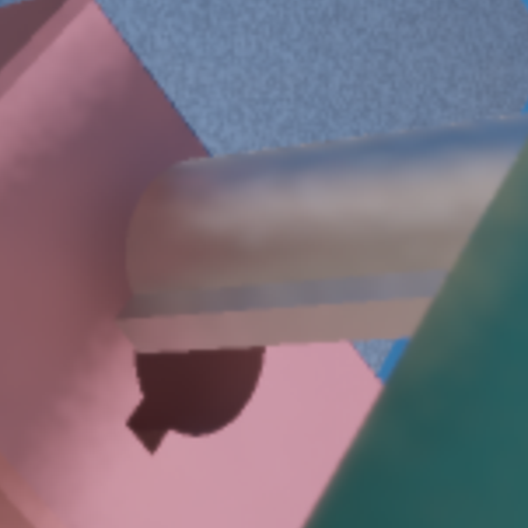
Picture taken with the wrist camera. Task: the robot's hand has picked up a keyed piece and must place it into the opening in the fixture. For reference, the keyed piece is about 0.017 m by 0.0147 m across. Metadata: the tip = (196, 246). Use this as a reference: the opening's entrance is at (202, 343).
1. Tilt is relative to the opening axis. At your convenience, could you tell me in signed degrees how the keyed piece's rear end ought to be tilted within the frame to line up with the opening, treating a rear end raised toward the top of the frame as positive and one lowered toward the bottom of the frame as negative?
+2.4°

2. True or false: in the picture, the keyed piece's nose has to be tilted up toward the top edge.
False

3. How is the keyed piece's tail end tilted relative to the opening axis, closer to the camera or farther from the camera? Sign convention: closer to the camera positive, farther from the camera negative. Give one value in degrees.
1.5

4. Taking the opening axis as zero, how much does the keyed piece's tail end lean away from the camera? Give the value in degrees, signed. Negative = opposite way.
-1.5

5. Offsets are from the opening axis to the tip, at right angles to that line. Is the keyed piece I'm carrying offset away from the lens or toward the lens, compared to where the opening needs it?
It's offset toward the lens.

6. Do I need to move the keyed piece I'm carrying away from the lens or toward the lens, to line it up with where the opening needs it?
I need to move it away from the lens.

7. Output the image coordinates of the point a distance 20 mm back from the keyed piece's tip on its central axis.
(367, 229)

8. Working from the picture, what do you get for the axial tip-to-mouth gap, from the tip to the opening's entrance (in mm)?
3

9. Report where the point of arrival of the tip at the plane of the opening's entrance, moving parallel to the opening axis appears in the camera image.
(167, 251)

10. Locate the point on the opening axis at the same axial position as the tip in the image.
(231, 340)

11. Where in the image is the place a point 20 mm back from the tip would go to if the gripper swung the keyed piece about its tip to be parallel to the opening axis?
(371, 218)
